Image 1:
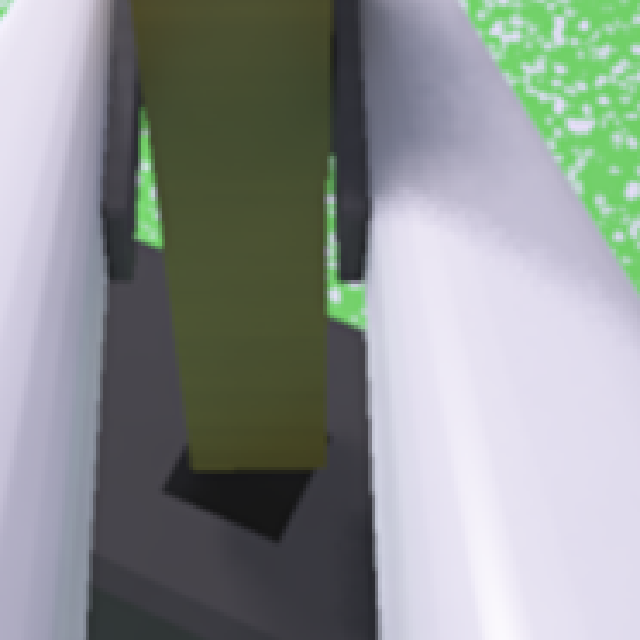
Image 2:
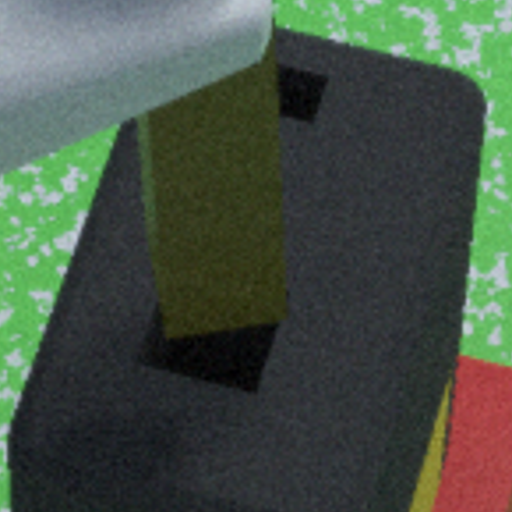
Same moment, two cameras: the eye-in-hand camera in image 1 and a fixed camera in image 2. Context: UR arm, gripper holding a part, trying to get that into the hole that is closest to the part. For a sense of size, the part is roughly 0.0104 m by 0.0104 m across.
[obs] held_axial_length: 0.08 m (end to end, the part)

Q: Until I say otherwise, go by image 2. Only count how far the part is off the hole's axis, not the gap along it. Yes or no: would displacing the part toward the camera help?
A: No
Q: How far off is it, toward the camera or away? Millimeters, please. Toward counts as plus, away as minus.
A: +1 mm
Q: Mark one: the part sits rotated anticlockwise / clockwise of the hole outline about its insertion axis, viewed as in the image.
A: anticlockwise
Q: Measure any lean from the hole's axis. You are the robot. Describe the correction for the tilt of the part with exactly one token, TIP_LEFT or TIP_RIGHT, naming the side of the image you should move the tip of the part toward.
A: TIP_LEFT
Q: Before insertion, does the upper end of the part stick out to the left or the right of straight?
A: left
